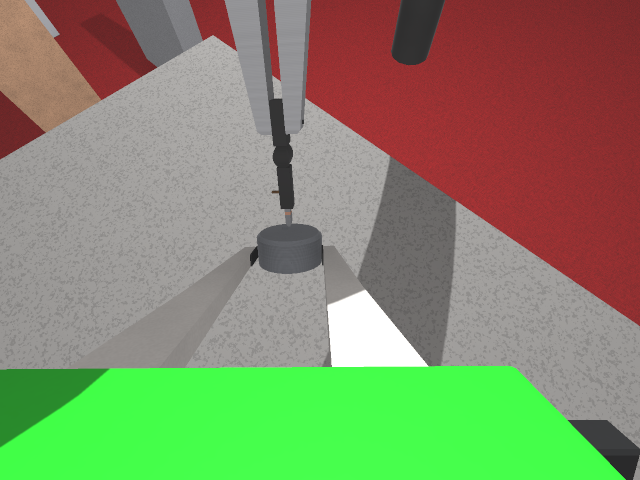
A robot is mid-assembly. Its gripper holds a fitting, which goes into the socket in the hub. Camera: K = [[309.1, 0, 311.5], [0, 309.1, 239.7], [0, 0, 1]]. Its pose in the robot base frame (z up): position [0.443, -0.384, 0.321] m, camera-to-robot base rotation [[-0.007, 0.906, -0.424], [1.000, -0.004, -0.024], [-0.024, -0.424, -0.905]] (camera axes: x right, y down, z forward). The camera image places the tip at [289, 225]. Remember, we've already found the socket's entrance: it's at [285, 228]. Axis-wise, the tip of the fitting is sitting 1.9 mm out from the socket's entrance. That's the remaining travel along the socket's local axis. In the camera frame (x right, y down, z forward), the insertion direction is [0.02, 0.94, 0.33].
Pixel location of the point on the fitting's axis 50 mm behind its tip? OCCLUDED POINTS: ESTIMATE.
[281, 130]
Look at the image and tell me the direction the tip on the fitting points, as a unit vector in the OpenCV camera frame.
[0.05, 0.88, 0.47]
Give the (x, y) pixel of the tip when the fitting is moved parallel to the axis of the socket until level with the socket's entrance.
[289, 228]
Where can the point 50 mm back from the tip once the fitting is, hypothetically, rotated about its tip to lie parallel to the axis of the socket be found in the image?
[284, 129]
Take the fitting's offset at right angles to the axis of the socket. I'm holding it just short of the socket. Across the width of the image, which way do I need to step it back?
To the left.
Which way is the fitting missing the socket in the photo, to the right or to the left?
It's missing it to the right.
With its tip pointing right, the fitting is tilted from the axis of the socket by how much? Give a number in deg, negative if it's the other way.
2
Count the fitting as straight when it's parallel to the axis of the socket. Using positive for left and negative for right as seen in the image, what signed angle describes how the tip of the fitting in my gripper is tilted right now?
-2°
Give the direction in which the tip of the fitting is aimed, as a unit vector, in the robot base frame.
[0.60, 0.03, -0.80]
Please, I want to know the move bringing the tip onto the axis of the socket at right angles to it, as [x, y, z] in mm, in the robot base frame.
[-0.9, -2.7, -0.9]
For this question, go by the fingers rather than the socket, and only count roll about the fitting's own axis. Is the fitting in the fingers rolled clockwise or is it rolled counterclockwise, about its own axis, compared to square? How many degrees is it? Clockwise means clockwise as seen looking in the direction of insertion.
Hard to tell from this view: probably between 53 degrees clockwise and 6 degrees counterclockwise. A closer look or another angle would help.
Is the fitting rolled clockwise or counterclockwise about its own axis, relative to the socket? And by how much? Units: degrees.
Can't tell exactly from this view: probably between 49 degrees clockwise and 11 degrees counterclockwise. A closer look or another angle would help.
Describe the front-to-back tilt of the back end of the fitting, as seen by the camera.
Leaning toward the camera
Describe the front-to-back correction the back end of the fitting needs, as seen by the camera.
Leaning away from the camera
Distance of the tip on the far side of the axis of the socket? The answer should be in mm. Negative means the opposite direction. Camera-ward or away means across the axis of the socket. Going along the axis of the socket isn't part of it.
-1.6
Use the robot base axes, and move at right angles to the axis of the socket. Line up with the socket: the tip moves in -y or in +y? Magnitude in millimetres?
-y, 2.7 mm
